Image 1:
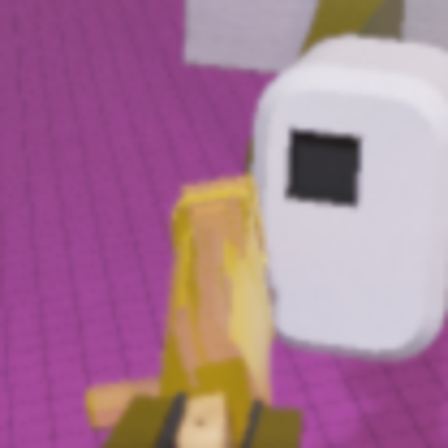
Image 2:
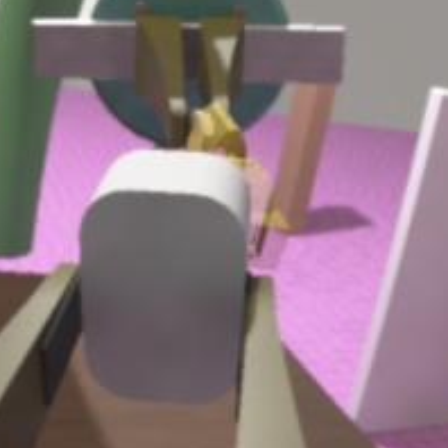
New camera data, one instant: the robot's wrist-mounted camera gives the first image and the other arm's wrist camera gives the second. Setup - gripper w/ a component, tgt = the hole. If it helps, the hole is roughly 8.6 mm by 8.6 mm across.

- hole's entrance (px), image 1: (323, 168)
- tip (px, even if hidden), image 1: (225, 212)
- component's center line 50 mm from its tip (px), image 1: (217, 408)
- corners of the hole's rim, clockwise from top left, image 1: (288, 127), (363, 135), (358, 208), (284, 199)
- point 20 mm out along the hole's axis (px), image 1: (280, 221)
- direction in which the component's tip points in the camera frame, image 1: [-0.13, -0.32, 0.94]
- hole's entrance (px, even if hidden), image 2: (196, 214)
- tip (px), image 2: (261, 247)
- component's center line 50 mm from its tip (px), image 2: (208, 153)
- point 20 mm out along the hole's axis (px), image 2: (207, 171)
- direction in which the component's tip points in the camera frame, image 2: [0.26, 0.28, -0.92]
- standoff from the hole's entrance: 2.0 mm
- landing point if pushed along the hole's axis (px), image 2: (261, 252)
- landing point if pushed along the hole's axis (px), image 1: (230, 207)
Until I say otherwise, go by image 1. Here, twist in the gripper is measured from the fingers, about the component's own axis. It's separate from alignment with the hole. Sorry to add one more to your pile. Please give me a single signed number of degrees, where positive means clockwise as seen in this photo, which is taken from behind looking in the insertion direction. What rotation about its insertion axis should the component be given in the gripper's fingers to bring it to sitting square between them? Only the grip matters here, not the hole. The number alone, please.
12
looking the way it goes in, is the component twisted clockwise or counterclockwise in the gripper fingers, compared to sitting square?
counterclockwise
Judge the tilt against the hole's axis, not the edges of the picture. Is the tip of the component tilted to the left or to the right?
The tip is tilted to the left.
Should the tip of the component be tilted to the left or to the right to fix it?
The tip should be tilted to the right.
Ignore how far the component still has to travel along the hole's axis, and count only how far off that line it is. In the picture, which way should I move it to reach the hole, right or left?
right
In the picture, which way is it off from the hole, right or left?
left
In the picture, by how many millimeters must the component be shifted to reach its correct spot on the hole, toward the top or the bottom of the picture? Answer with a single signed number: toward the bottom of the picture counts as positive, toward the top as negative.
-5.1 mm
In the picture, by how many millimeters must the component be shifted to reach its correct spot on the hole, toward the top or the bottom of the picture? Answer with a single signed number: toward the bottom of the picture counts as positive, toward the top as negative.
-5.1 mm
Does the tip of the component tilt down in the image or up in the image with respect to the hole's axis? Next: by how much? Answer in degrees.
up, 2 deg
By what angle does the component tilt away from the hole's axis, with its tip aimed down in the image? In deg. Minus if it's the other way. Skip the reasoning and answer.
-2
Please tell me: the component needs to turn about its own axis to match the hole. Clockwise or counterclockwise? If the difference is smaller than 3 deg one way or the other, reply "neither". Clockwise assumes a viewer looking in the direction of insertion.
clockwise
